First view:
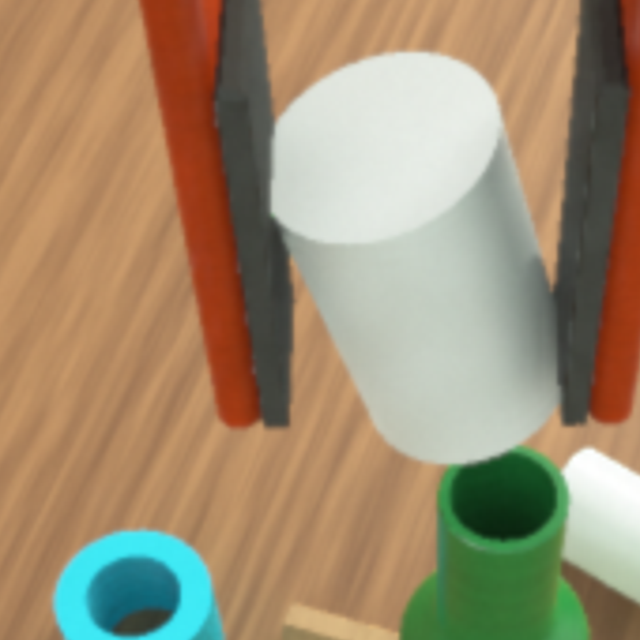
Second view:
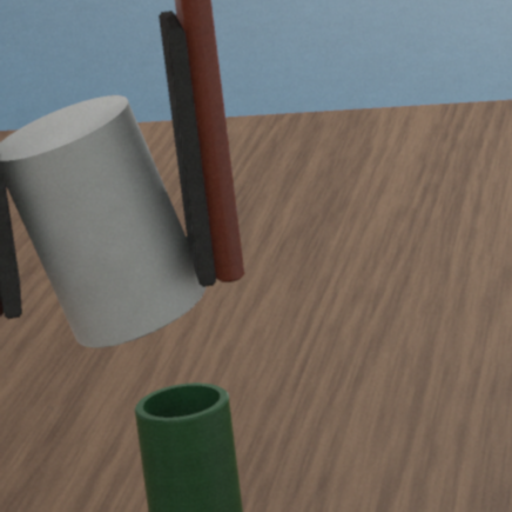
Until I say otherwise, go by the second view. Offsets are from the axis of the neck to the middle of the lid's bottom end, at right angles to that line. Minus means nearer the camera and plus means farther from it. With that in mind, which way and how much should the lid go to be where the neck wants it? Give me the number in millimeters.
-4 mm
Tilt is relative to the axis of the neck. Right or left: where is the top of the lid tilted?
left
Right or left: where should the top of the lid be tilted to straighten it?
right
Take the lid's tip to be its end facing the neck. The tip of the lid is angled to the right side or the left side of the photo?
It is angled to the right side.
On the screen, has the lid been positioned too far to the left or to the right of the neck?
It has been positioned too far to the left.
